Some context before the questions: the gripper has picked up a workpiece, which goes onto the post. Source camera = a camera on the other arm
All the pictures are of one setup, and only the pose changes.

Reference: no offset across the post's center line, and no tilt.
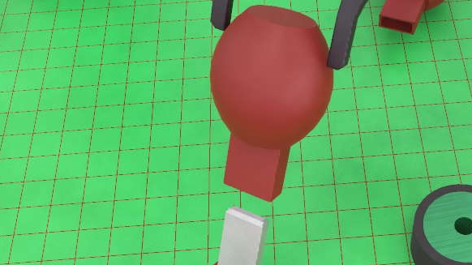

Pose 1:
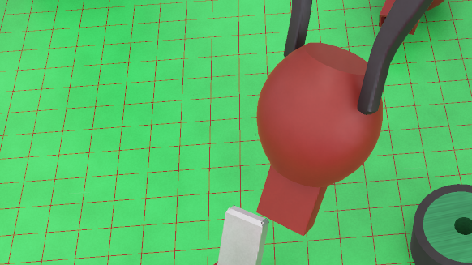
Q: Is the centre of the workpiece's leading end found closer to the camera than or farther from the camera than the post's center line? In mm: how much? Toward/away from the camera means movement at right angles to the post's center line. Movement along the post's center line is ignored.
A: 6.1 mm closer
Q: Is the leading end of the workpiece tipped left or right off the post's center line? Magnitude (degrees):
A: 5.7 degrees left
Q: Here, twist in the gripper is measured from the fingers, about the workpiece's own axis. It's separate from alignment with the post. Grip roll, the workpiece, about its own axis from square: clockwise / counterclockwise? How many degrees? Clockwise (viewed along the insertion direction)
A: 31.9 degrees counterclockwise
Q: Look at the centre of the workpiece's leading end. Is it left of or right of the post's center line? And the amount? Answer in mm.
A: 14.4 mm right
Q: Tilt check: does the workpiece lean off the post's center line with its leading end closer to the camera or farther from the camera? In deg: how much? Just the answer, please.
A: 2.2 degrees farther
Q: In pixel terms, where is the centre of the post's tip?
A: (247, 213)
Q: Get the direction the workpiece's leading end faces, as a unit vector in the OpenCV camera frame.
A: [-0.29, 0.81, 0.51]

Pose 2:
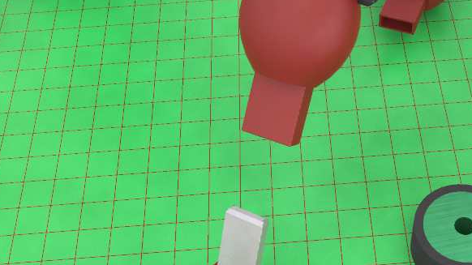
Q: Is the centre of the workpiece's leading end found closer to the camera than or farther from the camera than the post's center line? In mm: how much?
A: 6.8 mm farther
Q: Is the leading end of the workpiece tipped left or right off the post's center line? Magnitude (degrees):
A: 3.5 degrees left
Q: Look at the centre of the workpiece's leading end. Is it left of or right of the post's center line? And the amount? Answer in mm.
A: 3.4 mm right
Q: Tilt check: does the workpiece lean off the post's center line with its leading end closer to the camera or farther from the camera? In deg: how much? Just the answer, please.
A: 12.9 degrees closer
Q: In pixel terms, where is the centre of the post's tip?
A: (247, 213)
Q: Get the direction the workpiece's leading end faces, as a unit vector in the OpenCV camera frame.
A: [-0.25, 0.93, 0.27]

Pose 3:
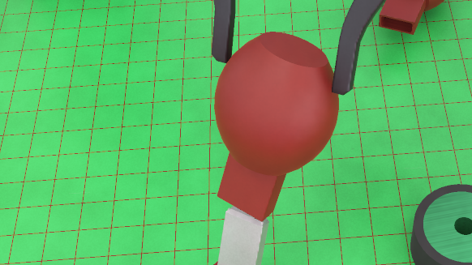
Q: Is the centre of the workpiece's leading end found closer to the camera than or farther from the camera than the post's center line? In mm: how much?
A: 0.5 mm closer
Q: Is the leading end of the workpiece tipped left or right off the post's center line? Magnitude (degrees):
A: 6.2 degrees left
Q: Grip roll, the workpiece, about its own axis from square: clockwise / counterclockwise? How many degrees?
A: 0.6 degrees clockwise
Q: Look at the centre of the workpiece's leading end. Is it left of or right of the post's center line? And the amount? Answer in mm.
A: 1.6 mm left
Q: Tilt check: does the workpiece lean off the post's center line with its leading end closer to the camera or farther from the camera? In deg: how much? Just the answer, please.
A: 6.5 degrees farther
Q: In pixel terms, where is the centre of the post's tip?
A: (247, 213)
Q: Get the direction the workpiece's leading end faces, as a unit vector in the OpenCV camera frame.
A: [-0.30, 0.77, 0.56]

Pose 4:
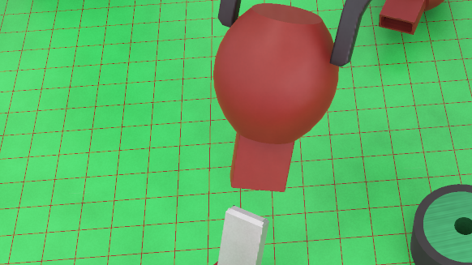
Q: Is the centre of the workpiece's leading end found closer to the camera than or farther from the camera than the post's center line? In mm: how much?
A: 3.7 mm farther
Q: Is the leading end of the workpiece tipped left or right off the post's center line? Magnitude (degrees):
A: 0.0 degrees
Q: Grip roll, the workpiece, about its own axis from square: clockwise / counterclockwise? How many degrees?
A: 31.9 degrees counterclockwise
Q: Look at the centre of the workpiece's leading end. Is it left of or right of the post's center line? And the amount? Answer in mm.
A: 1.5 mm right
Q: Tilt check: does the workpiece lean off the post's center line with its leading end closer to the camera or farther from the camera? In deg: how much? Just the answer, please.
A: 0.0 degrees
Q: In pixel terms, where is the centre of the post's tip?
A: (247, 213)
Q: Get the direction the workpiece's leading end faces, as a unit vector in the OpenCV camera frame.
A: [-0.20, 0.85, 0.48]

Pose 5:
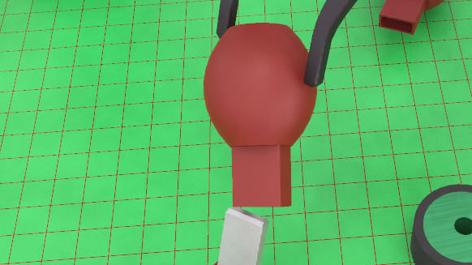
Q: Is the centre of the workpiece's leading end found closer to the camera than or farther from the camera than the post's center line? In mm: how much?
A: 3.7 mm closer
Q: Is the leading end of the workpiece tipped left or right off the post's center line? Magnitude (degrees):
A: 11.1 degrees right
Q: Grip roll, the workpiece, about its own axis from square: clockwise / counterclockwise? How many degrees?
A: 11.3 degrees counterclockwise
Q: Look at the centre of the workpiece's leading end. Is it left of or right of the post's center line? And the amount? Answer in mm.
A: 4.9 mm right
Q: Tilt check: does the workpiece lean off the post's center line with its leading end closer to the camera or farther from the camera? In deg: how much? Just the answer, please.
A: 28.9 degrees closer
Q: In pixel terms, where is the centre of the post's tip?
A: (247, 213)
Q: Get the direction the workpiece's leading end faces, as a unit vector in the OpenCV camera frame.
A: [0.02, 1.00, 0.02]

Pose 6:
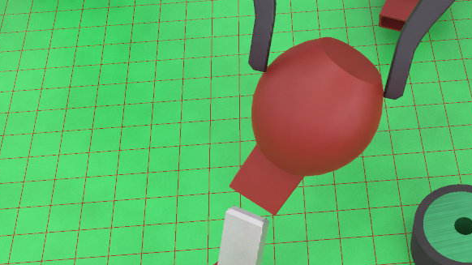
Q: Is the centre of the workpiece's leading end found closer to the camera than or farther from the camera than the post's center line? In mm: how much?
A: 0.7 mm closer
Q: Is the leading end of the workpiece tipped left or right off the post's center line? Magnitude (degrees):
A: 20.4 degrees left
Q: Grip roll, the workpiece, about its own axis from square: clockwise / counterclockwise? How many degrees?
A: 7.7 degrees clockwise
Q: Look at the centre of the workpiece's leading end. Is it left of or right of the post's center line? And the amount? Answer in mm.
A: 1.5 mm right
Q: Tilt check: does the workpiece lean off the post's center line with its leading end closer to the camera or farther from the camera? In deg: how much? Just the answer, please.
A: 8.3 degrees farther
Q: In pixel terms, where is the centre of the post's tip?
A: (247, 213)
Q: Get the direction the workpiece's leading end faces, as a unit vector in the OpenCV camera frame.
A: [-0.52, 0.66, 0.53]
